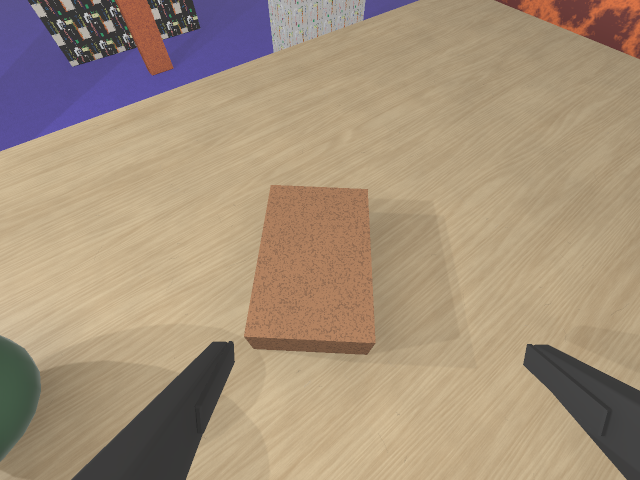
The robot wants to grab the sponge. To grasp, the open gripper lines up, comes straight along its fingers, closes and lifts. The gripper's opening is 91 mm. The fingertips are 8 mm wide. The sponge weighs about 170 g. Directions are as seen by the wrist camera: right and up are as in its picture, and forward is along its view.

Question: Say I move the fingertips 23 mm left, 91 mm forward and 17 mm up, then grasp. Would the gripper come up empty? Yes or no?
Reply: No

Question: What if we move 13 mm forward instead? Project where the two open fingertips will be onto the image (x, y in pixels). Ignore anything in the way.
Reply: [244, 337] and [499, 340]

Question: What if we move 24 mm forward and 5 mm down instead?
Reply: [251, 341] and [482, 343]

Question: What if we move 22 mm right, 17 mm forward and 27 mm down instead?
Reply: [307, 408] and [552, 410]

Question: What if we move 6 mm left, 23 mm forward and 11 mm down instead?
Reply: [235, 358] and [468, 360]

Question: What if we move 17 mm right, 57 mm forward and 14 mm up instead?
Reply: [301, 281] and [481, 283]

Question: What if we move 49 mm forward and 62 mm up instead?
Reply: [263, 181] and [454, 184]
